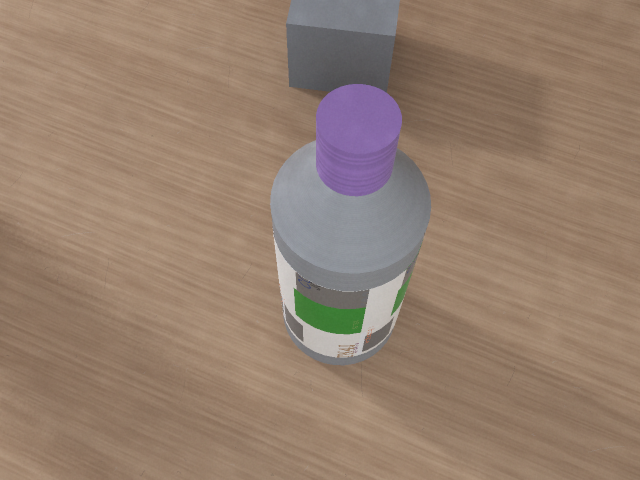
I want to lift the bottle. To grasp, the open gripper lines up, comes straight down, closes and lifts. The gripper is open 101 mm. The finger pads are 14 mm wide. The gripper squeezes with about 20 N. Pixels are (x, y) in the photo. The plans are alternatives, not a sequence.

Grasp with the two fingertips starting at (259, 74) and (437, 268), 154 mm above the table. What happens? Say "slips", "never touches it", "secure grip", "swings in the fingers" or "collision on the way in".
secure grip

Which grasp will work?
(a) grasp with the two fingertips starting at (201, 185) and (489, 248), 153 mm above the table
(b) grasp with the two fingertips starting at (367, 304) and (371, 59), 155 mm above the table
(b)

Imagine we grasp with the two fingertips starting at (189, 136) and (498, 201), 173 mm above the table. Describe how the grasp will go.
It slips out as the fingers close.

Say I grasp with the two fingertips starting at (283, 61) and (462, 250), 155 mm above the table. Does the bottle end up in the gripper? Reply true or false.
true

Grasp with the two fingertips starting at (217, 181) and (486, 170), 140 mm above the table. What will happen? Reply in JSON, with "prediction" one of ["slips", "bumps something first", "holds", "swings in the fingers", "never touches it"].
{"prediction": "holds"}

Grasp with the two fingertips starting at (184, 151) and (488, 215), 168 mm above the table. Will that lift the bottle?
No

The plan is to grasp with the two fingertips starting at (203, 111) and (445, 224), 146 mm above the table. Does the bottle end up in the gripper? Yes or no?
Yes
